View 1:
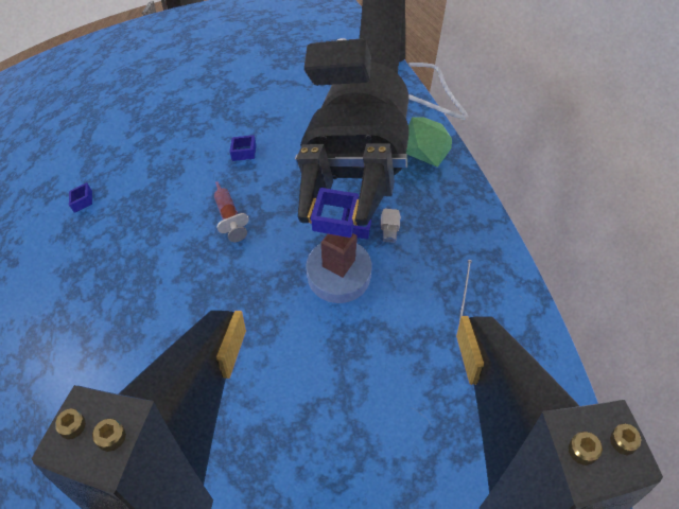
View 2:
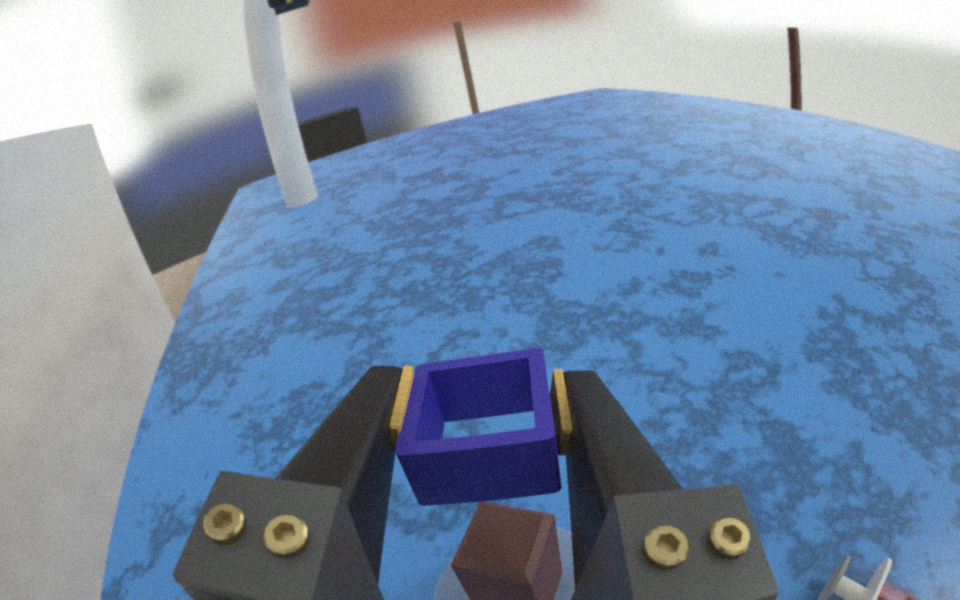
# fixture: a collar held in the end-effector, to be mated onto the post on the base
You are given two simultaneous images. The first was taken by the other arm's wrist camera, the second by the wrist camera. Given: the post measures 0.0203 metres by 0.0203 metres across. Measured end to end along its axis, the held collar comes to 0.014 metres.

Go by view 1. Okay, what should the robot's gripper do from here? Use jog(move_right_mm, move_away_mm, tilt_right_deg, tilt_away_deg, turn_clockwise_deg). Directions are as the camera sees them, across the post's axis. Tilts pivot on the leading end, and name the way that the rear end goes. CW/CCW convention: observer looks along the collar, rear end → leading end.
jog(2.7, 4.1, 1, 3, 20)
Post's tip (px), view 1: (339, 237)
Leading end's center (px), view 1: (335, 218)
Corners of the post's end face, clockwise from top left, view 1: (335, 225), (353, 234), (342, 249), (324, 240)
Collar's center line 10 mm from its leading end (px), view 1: (335, 209)
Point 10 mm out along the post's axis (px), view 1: (339, 229)
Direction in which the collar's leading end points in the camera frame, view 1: [-0.02, 0.49, 0.87]
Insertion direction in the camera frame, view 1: [-0.03, 0.54, 0.84]
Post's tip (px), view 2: (502, 536)
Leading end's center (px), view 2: (489, 450)
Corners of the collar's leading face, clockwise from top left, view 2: (432, 414), (550, 399), (562, 493), (417, 507)
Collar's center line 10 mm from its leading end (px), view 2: (480, 414)
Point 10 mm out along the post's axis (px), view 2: (495, 515)
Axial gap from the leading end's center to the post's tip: 28 mm
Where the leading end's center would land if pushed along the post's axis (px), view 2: (509, 520)
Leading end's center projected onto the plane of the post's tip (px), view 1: (335, 241)
